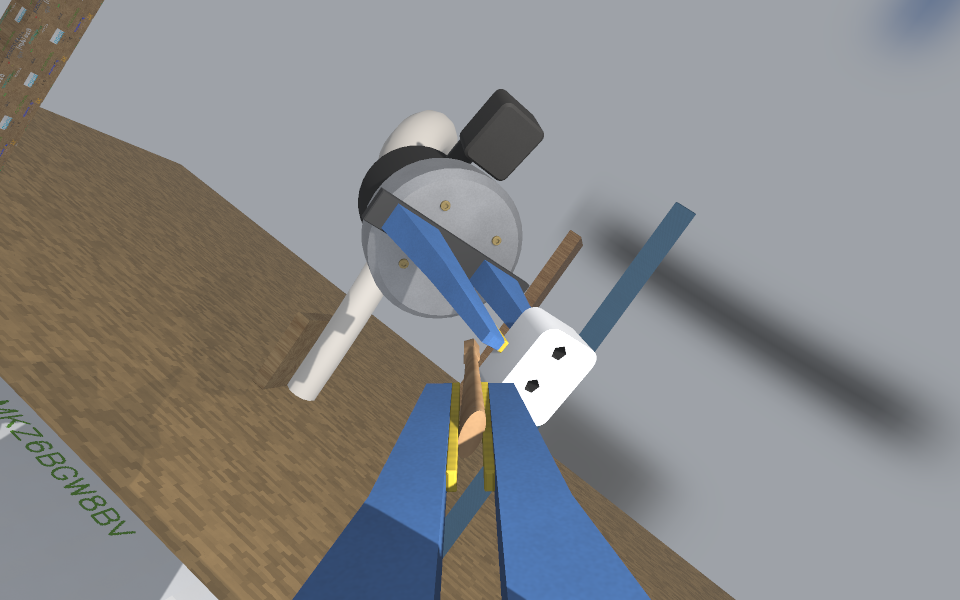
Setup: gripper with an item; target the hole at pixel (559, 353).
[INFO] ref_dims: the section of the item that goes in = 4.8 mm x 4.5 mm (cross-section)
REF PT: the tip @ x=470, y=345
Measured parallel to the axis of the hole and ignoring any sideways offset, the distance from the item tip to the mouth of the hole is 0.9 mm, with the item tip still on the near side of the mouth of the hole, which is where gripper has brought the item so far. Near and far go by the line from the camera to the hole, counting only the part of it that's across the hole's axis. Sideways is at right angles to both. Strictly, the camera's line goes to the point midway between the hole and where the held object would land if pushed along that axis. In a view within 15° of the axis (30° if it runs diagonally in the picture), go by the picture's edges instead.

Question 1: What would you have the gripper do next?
Tilt the item's back end 8° to the right and 19° away from the viewer, pivoting on its tip. Twist it 16° clockwise, as seen from its back end. Move the item 20.9 mm to the right and 23.1 mm away from the viewer. Then push it straight in.
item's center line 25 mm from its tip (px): x=471, y=380
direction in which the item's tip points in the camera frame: [-0.02, -0.28, 0.96]
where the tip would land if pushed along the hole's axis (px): x=470, y=343
